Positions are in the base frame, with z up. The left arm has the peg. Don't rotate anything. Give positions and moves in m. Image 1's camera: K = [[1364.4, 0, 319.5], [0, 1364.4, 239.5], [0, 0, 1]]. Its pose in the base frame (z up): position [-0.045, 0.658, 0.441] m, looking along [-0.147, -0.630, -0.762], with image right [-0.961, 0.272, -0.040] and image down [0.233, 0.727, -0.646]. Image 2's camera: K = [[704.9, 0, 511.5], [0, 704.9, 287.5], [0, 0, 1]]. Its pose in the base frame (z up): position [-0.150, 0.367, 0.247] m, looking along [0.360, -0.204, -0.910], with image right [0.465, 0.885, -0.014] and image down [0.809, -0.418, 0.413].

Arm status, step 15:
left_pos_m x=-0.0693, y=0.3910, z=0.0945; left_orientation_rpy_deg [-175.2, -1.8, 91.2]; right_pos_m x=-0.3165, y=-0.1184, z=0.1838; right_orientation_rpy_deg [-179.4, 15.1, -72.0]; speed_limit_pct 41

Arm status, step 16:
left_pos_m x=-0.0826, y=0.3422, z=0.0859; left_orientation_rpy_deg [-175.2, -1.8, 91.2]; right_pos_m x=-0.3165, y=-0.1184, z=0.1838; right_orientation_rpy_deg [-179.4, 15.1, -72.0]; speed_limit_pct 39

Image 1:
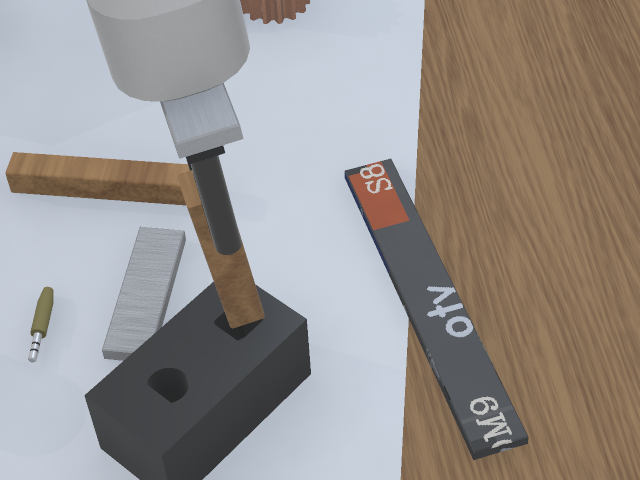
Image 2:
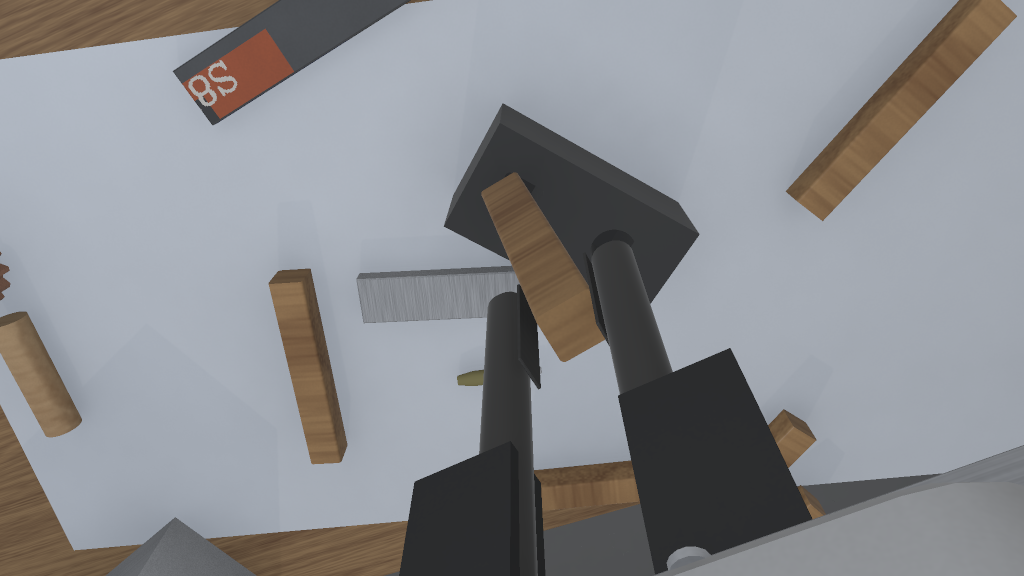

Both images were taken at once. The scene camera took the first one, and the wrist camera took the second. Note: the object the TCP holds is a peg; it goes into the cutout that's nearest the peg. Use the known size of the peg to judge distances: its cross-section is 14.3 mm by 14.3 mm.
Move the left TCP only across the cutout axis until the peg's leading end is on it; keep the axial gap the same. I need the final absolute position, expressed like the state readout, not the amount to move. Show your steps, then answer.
Now at x=-0.0826, y=0.3422, z=0.0859
Move by x=0.0027, y=0.0017, z=0.0000
x: -0.0826 + 0.0027 = -0.0799
y: 0.3422 + 0.0017 = 0.3439
z: 0.0859 + 0.0000 = 0.0859
So: x=-0.0799, y=0.3439, z=0.0859
